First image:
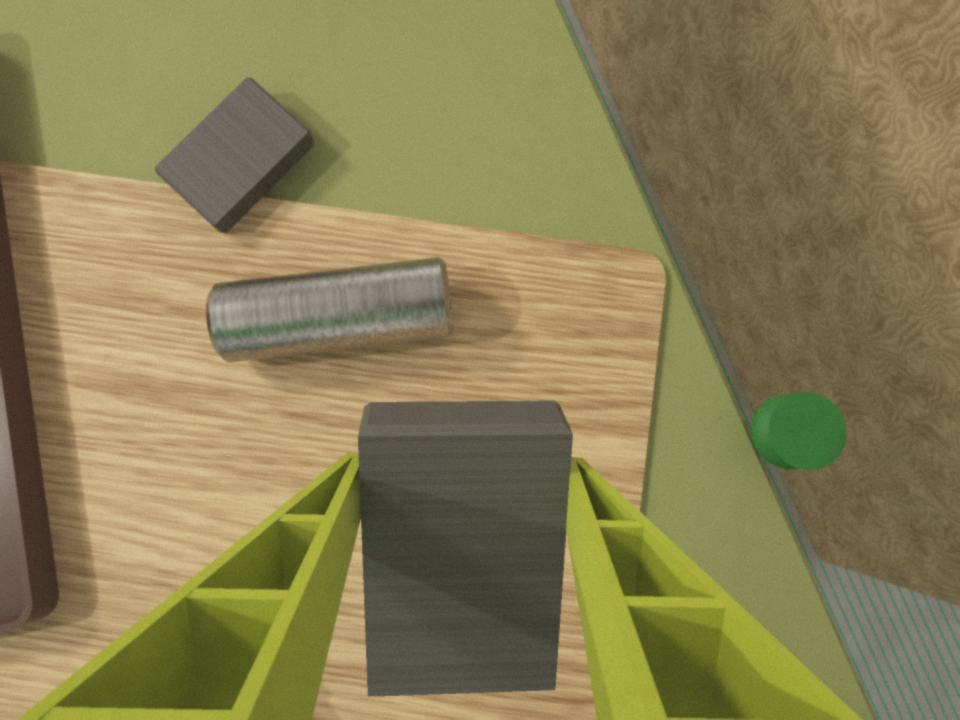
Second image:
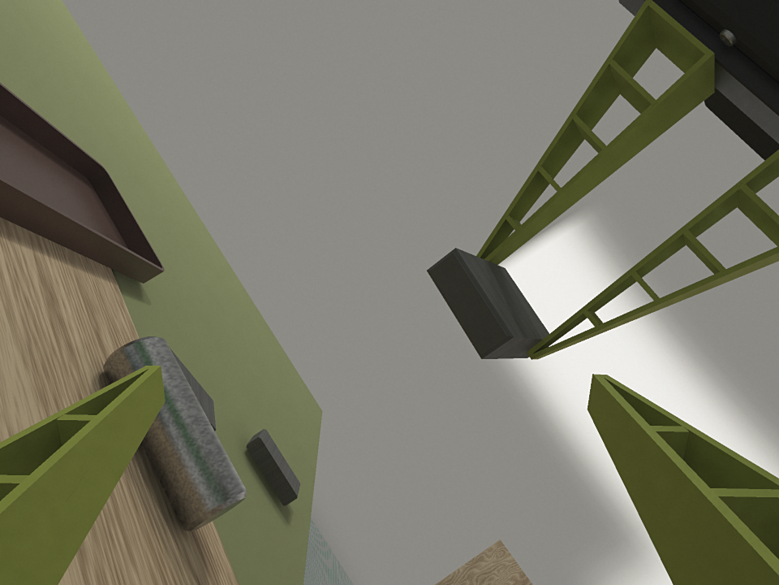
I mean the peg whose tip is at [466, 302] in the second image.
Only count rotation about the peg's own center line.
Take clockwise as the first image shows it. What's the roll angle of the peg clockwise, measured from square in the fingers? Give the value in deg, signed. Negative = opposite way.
-4.0
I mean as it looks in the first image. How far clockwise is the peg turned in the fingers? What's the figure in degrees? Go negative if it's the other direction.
-4.0
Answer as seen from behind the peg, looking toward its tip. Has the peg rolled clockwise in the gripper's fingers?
No
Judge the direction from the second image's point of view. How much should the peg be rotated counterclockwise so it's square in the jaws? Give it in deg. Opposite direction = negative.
4.0
